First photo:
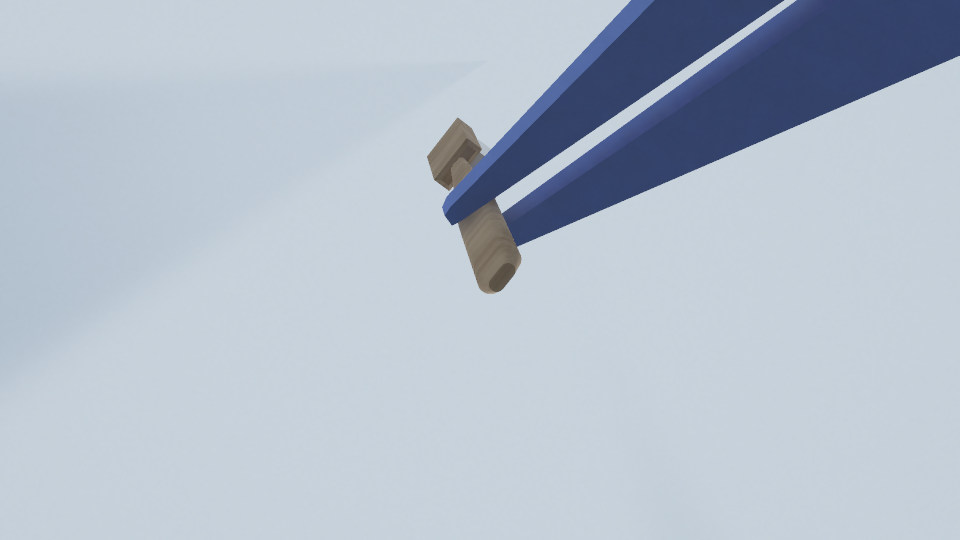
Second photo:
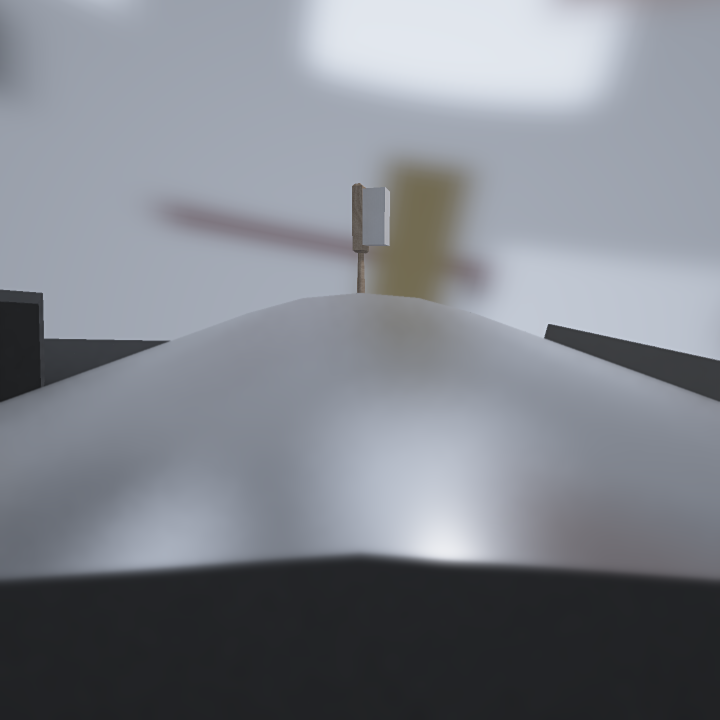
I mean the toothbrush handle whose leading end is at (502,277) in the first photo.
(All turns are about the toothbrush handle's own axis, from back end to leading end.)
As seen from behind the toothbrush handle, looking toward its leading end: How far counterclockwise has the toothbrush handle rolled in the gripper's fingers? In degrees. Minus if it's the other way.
-17
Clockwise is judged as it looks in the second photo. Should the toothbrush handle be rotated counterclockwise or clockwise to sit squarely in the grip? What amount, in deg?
counterclockwise, 17 deg
